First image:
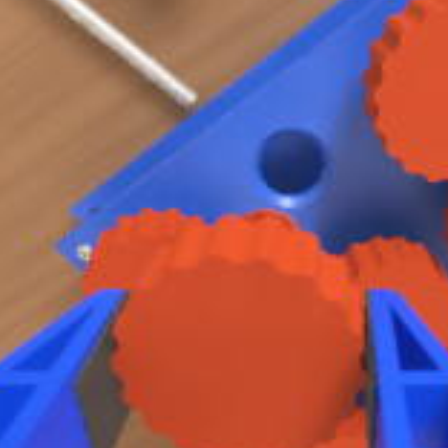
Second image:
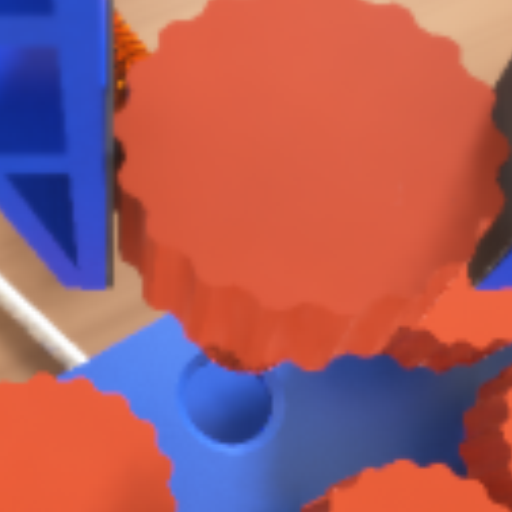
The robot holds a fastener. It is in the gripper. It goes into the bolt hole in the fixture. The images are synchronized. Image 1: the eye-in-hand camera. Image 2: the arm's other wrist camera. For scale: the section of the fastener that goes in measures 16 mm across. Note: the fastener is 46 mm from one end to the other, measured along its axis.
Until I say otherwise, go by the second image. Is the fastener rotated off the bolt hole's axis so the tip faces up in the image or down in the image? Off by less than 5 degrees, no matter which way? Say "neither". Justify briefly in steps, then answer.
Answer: Tip at (245, 325)
30 mm back along its center line: (281, 220)
If it were straight, that would be at (320, 235)
The difference has a component of 14.1 px up in the image
At about 7.96 px/mm, that's 14.1 / 7.96 = 1.8 mm
Its tail end leans asin(1.8 / 30) = 3° that way, so its tip points down in the image
Final answer: neither
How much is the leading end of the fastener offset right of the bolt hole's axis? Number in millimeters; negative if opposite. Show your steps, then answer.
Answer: Tip at (245, 325), bolt hole at (231, 398)
Gap along the axis ≈ 39.5 mm
Pushed straight in, it lands at (184, 397)
Its miss has a component of 46.9 px left
Scale that way ≈ 5.23 px/mm
Offset = 46.9 / 5.23 = 9.0 mm
Final answer: -9.0
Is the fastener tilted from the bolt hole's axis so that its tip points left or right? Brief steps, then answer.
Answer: Tip at (245, 325)
30 mm back along its center line: (281, 220)
If it were straight, that would be at (320, 235)
The difference has a component of 37.9 px left
At about 8.47 px/mm, that's 37.9 / 8.47 = 4.5 mm
Its tail end leans asin(4.5 / 30) = 9° that way, so its tip points right
Final answer: Right
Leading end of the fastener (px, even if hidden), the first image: (267, 243)
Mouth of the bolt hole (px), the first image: (292, 169)
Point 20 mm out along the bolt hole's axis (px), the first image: (300, 201)
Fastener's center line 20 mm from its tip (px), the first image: (258, 288)
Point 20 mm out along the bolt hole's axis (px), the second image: (263, 367)
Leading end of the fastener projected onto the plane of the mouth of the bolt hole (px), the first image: (257, 171)
